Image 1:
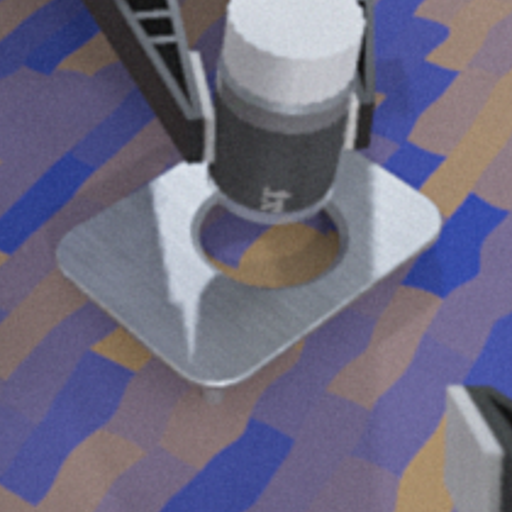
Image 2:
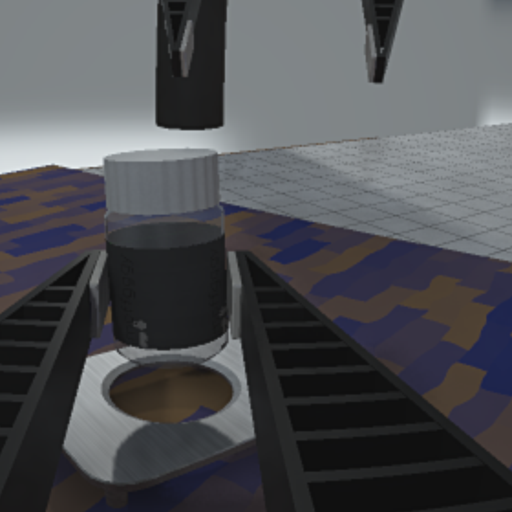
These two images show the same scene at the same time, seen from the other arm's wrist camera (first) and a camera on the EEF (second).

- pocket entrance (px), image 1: (269,231)
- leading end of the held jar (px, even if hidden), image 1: (268,182)
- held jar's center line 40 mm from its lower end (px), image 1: (290,50)
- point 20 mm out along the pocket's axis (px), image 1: (274,167)
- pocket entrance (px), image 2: (171,385)
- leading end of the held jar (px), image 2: (171,348)
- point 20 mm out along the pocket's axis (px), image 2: (170,318)
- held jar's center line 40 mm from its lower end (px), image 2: (162,193)
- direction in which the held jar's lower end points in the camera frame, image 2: [0.05, 0.99, 0.09]
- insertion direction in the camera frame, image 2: [0.00, 0.99, 0.17]
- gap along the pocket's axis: 12.8 mm
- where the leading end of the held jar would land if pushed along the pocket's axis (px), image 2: (172,391)
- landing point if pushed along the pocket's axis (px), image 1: (265,223)
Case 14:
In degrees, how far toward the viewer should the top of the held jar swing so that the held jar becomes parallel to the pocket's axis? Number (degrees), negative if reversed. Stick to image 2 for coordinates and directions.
5
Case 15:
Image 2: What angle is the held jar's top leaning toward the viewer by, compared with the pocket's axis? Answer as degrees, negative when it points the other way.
-5
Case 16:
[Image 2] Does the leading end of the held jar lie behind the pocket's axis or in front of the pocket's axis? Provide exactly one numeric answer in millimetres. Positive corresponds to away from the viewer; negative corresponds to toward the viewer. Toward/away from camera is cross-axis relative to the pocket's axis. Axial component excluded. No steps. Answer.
-3.0
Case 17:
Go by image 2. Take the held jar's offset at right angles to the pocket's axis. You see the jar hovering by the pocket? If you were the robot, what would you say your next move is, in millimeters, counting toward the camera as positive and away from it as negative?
-3.0 mm
